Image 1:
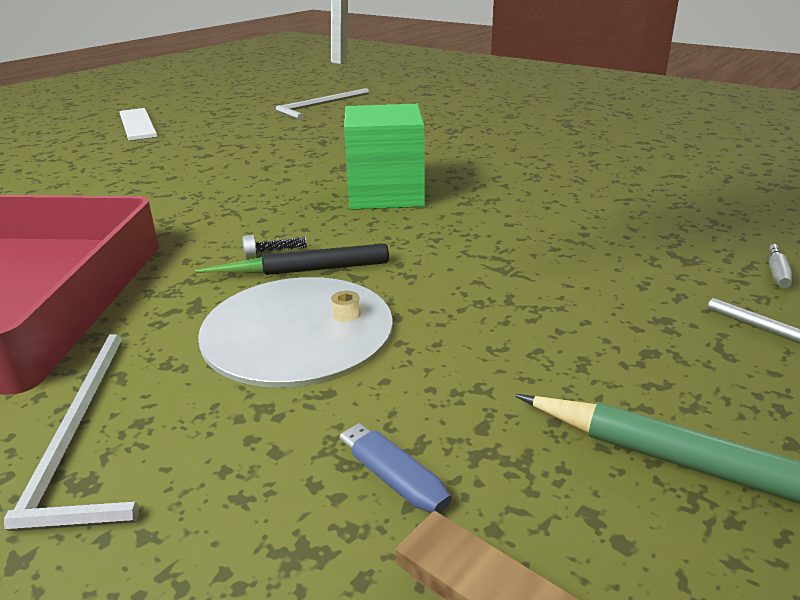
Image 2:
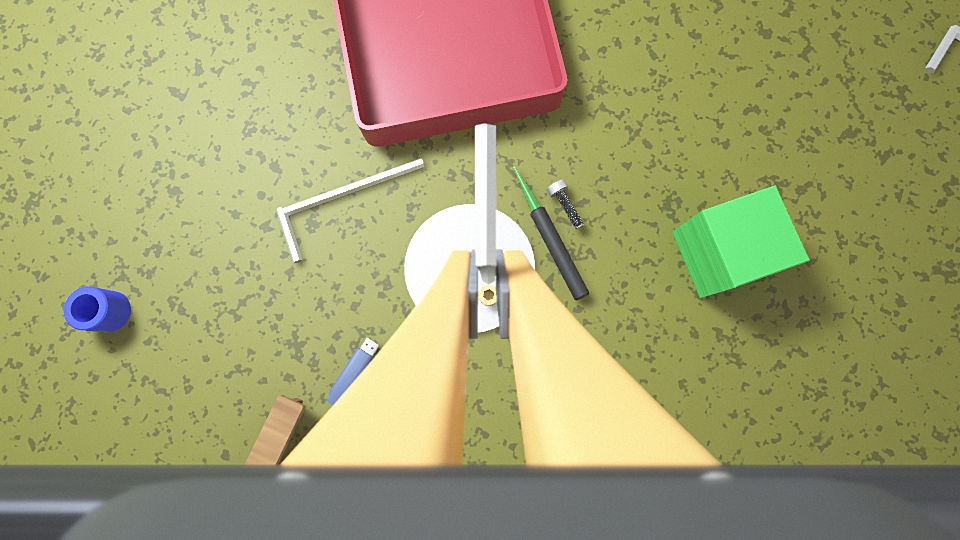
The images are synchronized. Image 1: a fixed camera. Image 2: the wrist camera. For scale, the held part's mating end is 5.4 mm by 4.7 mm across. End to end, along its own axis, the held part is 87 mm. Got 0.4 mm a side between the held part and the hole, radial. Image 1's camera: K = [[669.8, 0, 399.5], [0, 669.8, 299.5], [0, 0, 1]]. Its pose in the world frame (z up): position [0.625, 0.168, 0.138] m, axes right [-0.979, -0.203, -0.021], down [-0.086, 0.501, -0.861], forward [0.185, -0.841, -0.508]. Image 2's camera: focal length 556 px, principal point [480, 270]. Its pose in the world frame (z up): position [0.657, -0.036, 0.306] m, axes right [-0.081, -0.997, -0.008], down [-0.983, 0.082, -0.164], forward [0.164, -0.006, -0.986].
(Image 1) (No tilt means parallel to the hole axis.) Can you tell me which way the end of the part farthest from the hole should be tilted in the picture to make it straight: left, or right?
Left
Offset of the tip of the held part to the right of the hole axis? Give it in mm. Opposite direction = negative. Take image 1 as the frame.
+3.3
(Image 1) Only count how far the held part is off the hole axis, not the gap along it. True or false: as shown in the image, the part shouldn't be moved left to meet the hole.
False
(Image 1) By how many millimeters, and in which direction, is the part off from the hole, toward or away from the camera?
2.1 mm toward the camera
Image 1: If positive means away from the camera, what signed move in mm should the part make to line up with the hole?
+2.1 mm
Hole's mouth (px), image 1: [345, 297]
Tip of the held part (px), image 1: [338, 62]
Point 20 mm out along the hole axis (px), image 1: [341, 250]
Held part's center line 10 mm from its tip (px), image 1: [339, 28]
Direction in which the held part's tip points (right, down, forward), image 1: [-0.06, 0.84, 0.54]
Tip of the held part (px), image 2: [488, 277]
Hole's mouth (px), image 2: [488, 294]
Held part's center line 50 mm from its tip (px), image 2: [487, 266]
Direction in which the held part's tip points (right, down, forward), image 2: [0.02, 0.08, 1.00]
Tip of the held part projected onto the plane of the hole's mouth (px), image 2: [487, 302]
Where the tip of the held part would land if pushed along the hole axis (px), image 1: [354, 299]
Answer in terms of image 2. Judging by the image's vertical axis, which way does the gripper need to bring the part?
Up
